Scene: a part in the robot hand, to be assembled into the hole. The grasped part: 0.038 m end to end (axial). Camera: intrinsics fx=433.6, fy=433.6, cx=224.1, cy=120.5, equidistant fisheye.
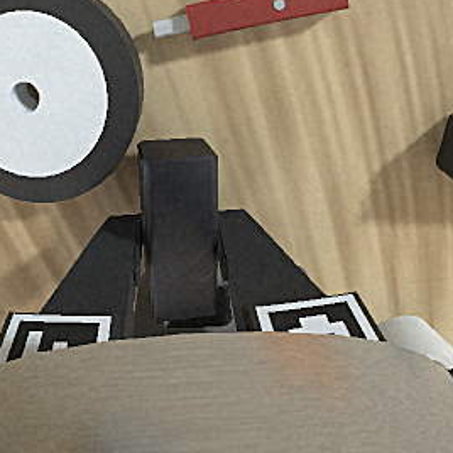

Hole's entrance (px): [194, 303]
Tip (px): [180, 301]
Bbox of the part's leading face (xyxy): [148, 282, 216, 322]
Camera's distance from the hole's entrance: 10.6 cm
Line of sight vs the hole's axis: 49°
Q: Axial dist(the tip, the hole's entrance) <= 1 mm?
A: Yes
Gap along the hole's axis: 0.8 mm
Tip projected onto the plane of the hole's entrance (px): [181, 304]
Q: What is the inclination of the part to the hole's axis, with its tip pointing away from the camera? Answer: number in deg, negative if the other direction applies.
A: -4
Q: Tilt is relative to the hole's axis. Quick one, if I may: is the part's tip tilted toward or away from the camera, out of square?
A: Toward
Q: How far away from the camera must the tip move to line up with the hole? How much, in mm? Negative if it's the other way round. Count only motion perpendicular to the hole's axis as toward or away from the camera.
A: 0.1
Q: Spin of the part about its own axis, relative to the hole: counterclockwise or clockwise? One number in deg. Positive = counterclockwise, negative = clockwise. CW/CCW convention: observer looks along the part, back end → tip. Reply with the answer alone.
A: 11
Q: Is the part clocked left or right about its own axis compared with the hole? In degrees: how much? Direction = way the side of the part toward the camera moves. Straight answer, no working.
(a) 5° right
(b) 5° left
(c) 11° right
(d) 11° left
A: c
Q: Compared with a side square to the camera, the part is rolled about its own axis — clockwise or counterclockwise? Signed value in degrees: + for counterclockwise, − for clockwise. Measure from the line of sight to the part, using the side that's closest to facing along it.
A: 8
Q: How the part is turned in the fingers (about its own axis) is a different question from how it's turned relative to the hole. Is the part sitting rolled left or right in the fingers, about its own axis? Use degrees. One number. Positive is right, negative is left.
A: 7
